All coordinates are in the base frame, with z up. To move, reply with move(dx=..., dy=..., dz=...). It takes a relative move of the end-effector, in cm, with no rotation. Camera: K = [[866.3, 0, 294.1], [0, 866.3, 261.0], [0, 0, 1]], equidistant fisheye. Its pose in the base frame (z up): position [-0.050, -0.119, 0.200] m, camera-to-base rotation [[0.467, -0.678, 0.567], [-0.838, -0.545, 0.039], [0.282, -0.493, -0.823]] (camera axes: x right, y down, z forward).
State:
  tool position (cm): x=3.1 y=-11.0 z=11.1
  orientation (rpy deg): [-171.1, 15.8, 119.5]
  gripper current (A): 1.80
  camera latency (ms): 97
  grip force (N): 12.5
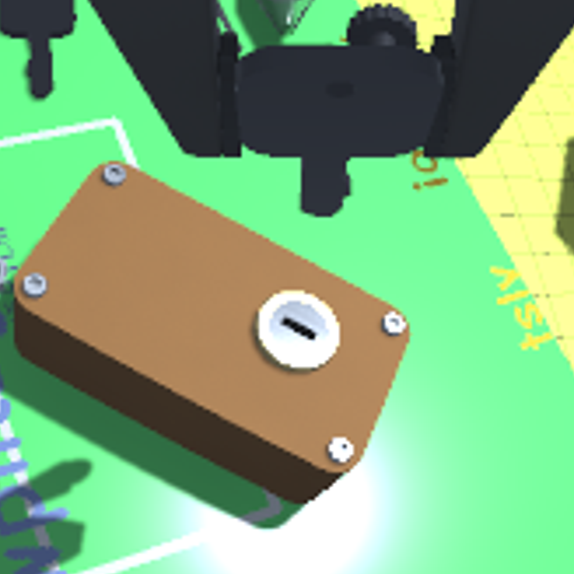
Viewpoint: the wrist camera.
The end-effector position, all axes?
x=3.1 y=-11.0 z=11.1
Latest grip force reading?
12.5 N
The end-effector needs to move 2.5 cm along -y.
move(dx=0.0, dy=-2.5, dz=0.0)
